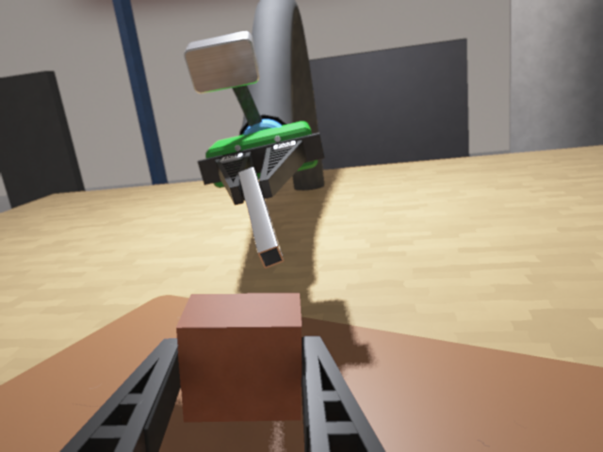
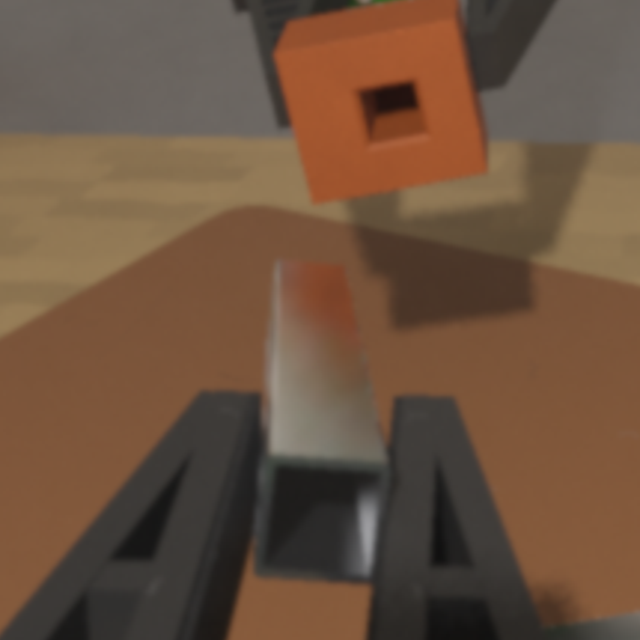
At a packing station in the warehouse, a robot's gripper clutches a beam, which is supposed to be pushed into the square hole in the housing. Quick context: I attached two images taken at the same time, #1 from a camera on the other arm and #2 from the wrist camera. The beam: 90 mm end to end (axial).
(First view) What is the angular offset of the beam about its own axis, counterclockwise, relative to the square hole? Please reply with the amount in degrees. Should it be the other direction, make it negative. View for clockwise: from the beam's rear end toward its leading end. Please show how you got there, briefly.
Across its leading end, its midline runs from (261, 261) to (281, 253)
Matched to the square hole, that would run from (260, 258) to (281, 256)
So it's rolled about 19° clockwise
Answer: -19
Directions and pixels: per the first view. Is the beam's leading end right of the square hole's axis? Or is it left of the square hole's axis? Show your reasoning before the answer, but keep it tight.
Leading end at (271, 257), square hole at (241, 337)
Gap along the axis ≈ 71.8 mm
Pushed straight in, it lands at (264, 336)
Its miss has a component of 22.5 px right
Scale that way ≈ 3.11 px/mm
Offset = 22.5 / 3.11 = 7.2 mm
Answer: Right
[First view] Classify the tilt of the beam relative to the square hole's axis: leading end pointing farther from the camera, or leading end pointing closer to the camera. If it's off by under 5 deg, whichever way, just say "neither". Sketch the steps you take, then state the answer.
Leading end at (271, 257)
50 mm back along its center line: (257, 206)
If it were straight, that would be at (273, 225)
The difference has a component of 17.9 px closer to the camera
At about 1.7 px/mm, that's 17.9 / 1.7 = 10.5 mm
Its rear end leans asin(10.5 / 50) = 12° that way, so its leading end points farther from the camera
Answer: Farther
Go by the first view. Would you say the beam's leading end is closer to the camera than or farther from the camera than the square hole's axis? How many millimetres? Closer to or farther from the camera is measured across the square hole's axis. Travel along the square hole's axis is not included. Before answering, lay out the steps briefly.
The first view: leading end at (271, 257), square hole at (241, 337)
The second view: leading end at (307, 297), square hole at (391, 114)
Let g be the gap along the axis, d the offset away from the first view's camera, and s the offset to the right in the first view
s ≈ 7.2 mm
In the first view it looks 38.2 mm out along the axis: 0.51 g - 0.86 d + 0.04 s = 38.2
In the second view it looks 27.2 mm out along the axis: 0.35 g + 0.81 d + 0.47 s = 27.2
Solving: g = 71.7 mm, d = -1.6 mm
Answer: 1.6 mm closer
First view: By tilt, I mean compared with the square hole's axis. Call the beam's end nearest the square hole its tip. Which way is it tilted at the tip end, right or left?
right
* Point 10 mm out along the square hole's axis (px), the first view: (244, 322)
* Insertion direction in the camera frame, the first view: [0.03, 0.29, -0.96]
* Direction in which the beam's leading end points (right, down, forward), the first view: [0.21, 0.51, -0.84]
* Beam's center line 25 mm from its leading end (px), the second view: (310, 337)
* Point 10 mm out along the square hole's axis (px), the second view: (388, 133)
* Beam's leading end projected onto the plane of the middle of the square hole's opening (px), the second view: (352, 120)
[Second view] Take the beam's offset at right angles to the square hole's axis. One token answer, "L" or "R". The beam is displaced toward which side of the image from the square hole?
L
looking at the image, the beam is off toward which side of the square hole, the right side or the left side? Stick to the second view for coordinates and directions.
the left side
